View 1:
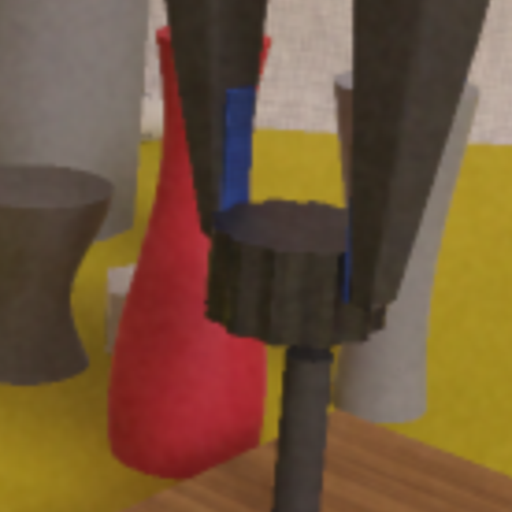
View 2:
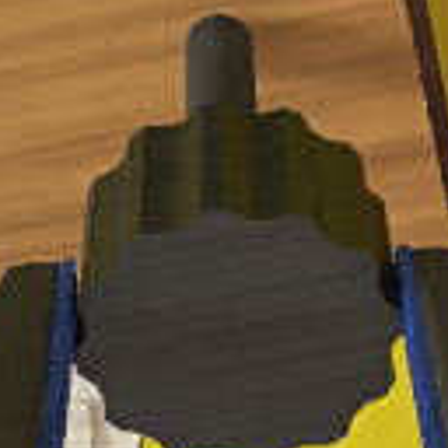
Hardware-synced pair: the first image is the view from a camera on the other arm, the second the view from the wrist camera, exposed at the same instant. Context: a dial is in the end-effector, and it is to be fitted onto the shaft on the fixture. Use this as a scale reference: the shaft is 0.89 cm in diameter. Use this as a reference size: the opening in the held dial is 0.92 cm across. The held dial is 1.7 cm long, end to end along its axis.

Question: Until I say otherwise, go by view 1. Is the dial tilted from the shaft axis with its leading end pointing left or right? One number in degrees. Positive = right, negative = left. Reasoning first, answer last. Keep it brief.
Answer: Leading end at (294, 314)
10 mm back along its center line: (298, 260)
If it were straight, that would be at (298, 260)
The difference has a component of 0.0 px right
At about 5.6 px/mm, that's 0.0 / 5.6 = 0.0 mm
Its back end leans asin(0.0 / 10) = 0° that way
Answer: 0

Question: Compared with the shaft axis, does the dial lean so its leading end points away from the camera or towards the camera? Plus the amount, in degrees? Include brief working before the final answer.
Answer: If it were straight, the dial would be seen about 70° from end-on
It's seen about 70° from end-on
Its back end leans 70 - 70 = 0°
Answer: 0°

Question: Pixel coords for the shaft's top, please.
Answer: (309, 353)

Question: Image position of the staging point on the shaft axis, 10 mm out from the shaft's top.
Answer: (313, 300)

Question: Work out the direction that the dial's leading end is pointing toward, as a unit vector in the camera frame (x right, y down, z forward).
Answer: [-0.08, 0.99, 0.13]

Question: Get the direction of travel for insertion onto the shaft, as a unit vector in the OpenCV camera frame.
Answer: [-0.08, 0.99, 0.13]

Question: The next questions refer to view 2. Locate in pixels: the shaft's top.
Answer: (223, 207)

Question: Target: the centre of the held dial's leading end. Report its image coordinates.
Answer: (234, 228)

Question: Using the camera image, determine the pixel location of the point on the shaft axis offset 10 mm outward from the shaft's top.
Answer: (225, 269)

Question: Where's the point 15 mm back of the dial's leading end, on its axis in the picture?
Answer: (238, 332)

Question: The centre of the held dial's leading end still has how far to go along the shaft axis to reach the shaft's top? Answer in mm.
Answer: 7.6 mm

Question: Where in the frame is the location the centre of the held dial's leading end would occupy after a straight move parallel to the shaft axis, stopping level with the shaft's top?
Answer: (232, 183)

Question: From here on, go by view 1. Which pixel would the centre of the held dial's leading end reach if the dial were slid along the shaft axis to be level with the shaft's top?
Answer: (291, 354)
